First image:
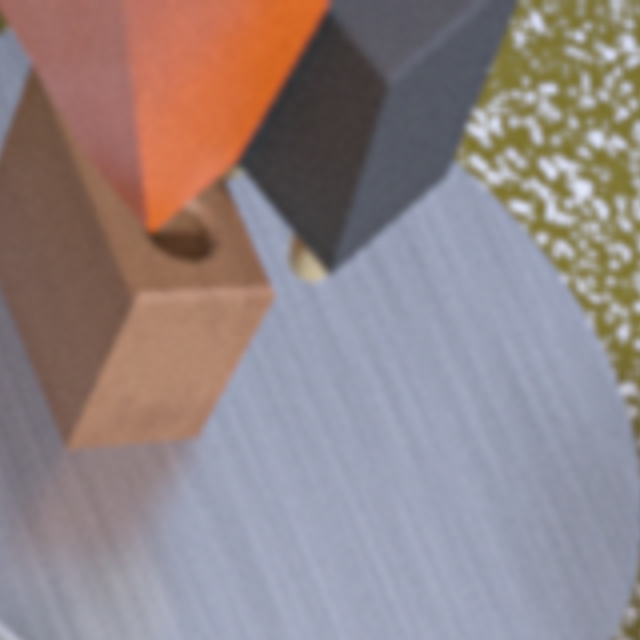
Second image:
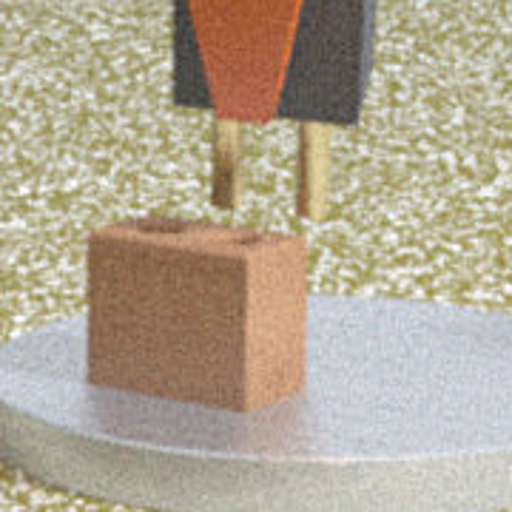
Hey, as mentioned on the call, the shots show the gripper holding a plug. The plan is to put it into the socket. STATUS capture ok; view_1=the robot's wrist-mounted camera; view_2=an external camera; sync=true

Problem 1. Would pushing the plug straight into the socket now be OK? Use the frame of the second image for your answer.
No. Tilt the plug's tail end 28° farther from the camera, pivoting on its lower end. Turn it 24° clockwise, as seen from its tail end. Shift the plug 0.67 cm left and 0.18 cm closer to the camera. Then slide it straight in.
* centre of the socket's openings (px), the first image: (157, 173)
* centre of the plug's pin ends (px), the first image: (268, 205)
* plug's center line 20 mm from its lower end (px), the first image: (300, 60)
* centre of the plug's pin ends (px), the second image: (268, 204)
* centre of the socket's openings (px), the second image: (196, 233)
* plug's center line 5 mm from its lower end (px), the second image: (270, 164)
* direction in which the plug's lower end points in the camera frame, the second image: [0.07, 0.73, 0.68]
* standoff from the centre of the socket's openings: 0.24 cm
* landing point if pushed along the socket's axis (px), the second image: (268, 229)
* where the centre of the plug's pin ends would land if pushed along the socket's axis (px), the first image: (255, 231)
